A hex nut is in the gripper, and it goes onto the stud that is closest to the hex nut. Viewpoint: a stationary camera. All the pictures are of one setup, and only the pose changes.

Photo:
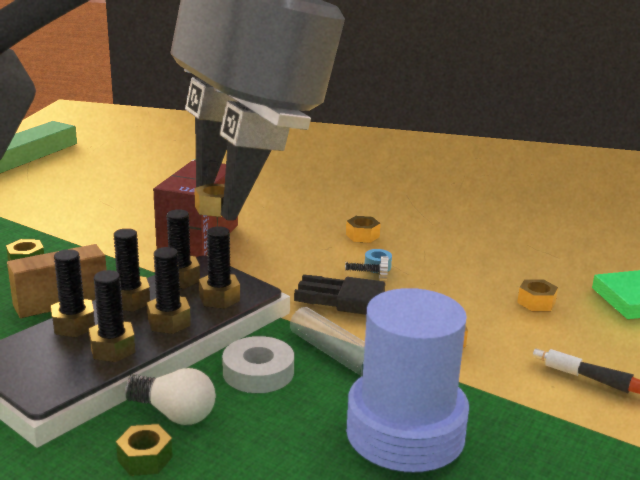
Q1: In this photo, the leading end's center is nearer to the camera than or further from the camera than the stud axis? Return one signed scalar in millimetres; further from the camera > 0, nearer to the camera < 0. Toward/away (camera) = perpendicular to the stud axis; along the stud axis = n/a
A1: 2

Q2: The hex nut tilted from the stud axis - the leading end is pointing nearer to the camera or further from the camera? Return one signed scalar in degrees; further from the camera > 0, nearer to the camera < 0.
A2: -2

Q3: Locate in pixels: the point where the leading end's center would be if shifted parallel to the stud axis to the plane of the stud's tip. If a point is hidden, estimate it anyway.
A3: (216, 229)

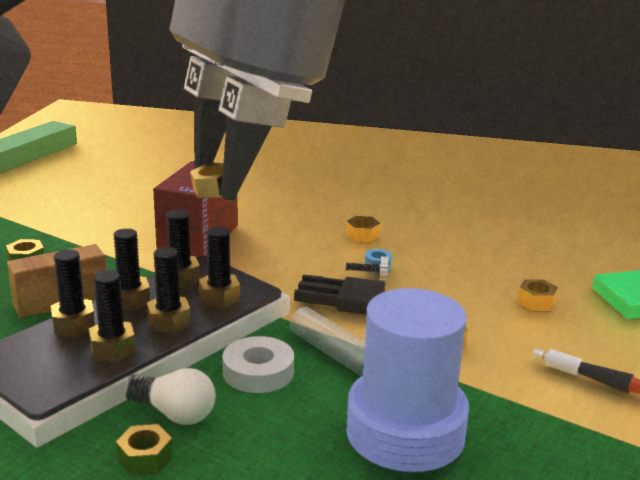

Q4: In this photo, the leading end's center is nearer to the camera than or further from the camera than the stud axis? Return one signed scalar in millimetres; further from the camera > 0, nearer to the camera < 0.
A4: -3

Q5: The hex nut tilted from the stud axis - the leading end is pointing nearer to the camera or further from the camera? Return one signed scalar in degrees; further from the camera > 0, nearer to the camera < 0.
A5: 1

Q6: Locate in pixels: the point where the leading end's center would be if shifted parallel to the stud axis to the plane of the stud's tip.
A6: (215, 233)
